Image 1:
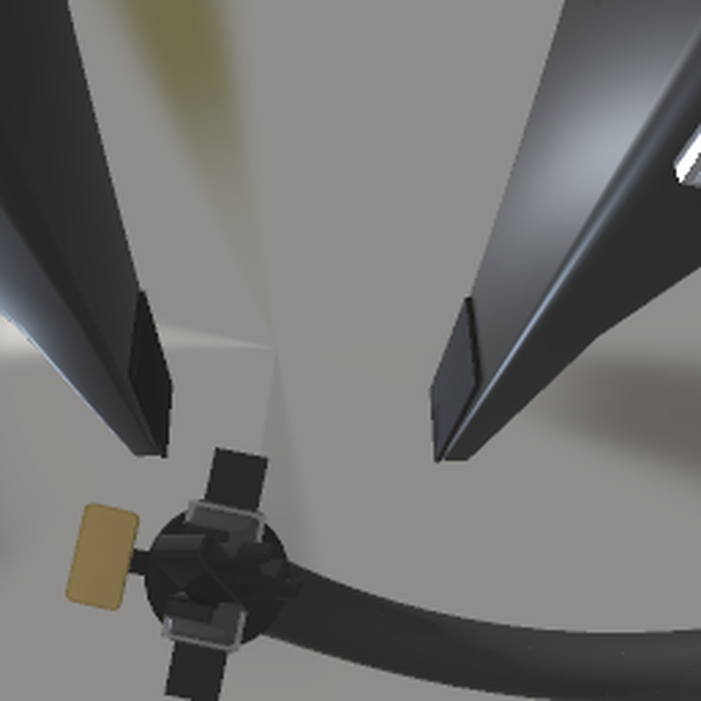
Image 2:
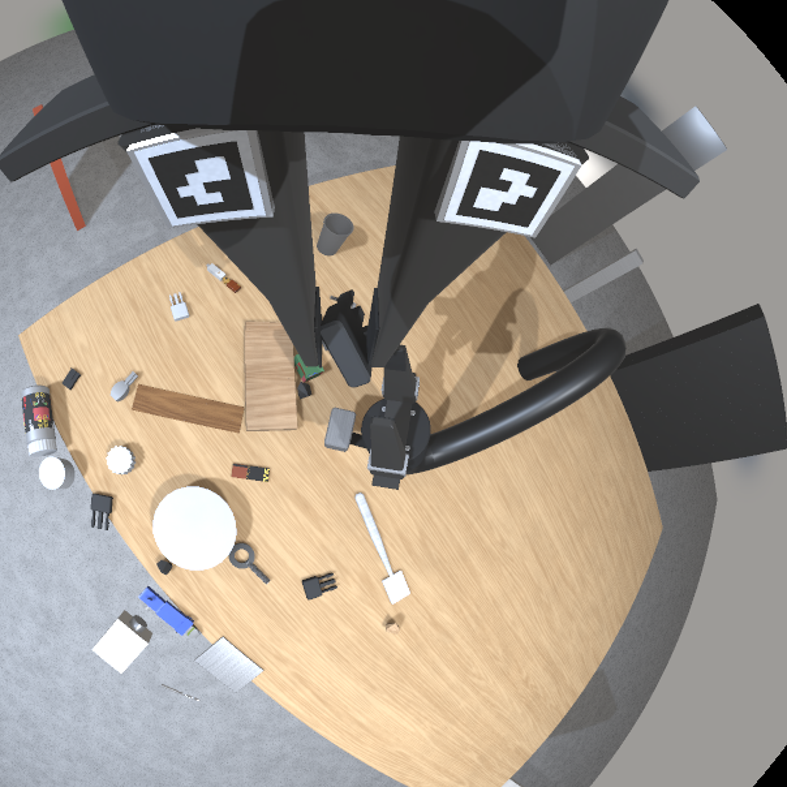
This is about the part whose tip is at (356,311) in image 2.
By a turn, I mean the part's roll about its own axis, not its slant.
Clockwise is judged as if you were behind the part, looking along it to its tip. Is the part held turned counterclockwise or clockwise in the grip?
Counterclockwise

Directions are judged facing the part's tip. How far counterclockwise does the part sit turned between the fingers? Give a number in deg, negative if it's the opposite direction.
-27

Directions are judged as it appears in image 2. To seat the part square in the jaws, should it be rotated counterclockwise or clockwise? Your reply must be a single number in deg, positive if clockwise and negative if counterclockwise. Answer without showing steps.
27

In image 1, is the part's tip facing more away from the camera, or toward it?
Toward

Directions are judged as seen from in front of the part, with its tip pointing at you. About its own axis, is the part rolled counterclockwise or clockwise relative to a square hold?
Clockwise
